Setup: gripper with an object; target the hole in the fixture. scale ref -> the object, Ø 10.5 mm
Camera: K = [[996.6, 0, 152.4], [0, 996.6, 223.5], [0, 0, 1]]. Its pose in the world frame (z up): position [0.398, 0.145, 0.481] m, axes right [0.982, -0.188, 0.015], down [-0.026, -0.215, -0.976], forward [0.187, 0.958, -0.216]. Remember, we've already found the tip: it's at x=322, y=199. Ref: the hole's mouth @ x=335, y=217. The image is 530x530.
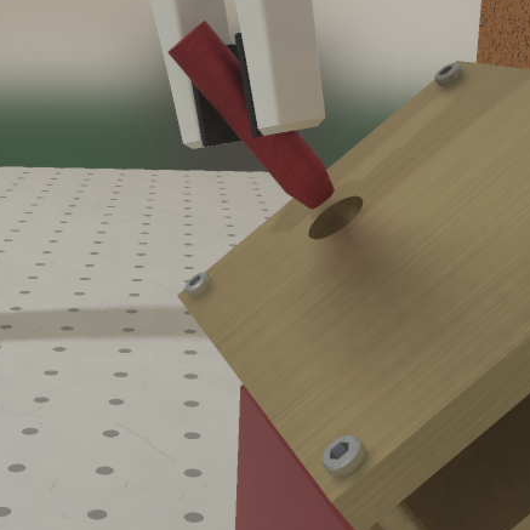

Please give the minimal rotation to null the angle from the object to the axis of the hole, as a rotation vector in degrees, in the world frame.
[6, 1, 5]
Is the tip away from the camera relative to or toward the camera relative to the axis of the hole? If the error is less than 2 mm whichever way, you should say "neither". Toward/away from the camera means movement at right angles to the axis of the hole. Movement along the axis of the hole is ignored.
away
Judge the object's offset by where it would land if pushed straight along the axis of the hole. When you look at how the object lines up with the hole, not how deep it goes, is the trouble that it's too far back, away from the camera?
Yes
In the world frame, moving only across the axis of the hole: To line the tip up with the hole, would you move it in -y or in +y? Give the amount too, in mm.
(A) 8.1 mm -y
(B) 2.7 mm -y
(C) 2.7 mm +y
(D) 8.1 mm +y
A
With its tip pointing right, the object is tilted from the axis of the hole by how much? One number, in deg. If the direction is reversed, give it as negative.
2.6
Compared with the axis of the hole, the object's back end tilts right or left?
left
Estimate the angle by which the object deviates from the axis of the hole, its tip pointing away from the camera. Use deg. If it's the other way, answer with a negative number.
-7.2
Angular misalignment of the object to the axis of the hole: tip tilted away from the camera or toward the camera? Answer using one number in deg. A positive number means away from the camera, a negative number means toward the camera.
-7.2
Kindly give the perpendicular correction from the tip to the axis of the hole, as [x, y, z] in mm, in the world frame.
[-1.2, -8.1, -1.0]
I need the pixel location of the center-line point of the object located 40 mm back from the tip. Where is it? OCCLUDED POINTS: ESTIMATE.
x=205, y=59
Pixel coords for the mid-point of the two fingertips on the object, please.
x=253, y=138
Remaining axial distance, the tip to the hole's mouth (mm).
2.0 mm
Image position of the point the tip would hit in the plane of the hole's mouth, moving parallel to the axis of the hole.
x=327, y=205
